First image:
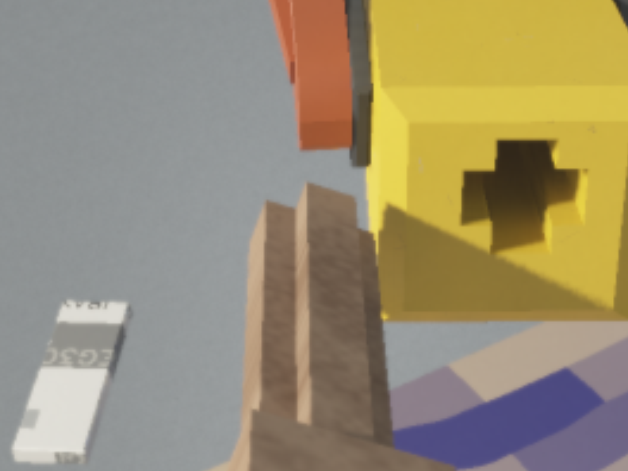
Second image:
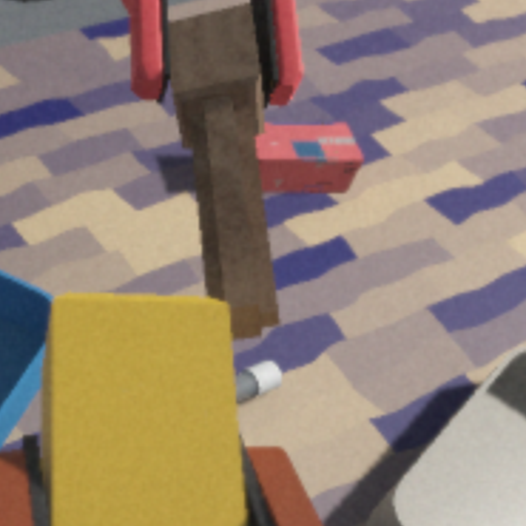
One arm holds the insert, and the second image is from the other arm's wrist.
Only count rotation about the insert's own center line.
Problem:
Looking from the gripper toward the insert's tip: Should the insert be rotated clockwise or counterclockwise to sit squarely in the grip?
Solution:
counterclockwise
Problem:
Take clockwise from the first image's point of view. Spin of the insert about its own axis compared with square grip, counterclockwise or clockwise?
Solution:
clockwise
